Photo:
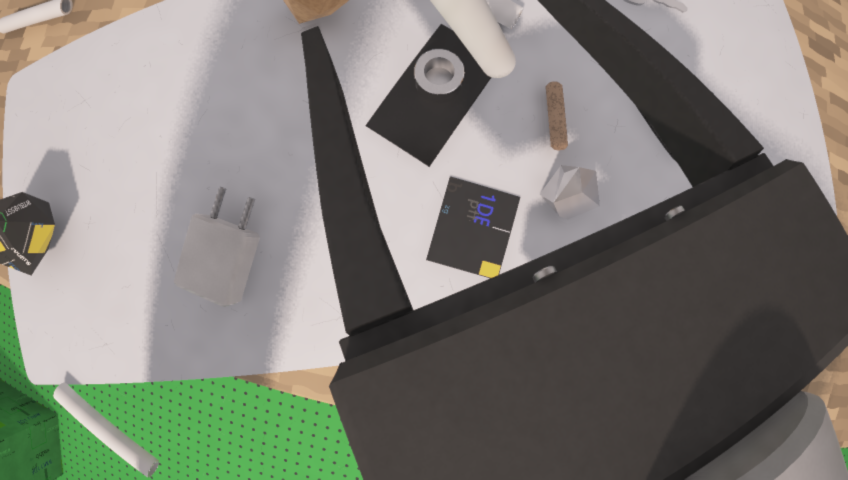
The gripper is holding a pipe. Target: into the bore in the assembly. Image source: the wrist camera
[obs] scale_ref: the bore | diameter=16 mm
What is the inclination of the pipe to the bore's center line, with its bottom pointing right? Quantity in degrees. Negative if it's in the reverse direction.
21

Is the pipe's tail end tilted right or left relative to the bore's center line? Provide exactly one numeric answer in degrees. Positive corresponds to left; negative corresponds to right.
21

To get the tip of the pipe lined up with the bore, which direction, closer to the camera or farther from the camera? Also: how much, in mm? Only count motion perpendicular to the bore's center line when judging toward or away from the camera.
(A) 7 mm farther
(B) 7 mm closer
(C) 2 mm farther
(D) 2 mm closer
A

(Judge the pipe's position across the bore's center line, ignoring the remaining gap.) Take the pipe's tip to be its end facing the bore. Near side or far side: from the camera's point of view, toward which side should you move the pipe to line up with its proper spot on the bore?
Far side

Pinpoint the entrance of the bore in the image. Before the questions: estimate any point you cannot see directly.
[439, 70]

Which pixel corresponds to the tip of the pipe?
[498, 61]

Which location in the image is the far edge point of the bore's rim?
[442, 57]

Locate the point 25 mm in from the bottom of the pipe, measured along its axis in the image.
[483, 37]

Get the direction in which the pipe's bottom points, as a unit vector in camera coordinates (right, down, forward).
[0.37, 0.00, 0.93]

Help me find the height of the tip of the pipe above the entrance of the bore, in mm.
43

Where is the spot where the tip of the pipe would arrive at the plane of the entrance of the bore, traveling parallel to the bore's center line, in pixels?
[485, 93]

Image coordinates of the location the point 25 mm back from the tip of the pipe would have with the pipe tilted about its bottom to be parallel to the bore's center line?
[508, 36]
